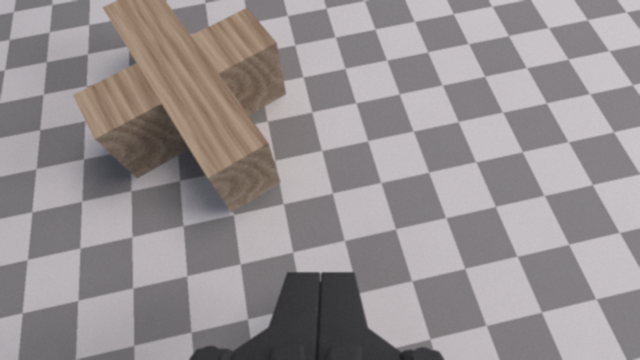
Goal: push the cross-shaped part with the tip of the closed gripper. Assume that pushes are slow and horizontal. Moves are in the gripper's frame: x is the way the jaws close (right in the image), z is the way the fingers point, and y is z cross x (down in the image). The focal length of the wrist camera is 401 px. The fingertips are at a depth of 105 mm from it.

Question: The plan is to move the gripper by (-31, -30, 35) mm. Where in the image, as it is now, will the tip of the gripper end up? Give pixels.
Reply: (223, 138)

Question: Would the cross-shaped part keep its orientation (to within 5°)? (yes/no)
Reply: yes

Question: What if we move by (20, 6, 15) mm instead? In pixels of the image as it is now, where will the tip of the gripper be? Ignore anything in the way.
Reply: (391, 272)
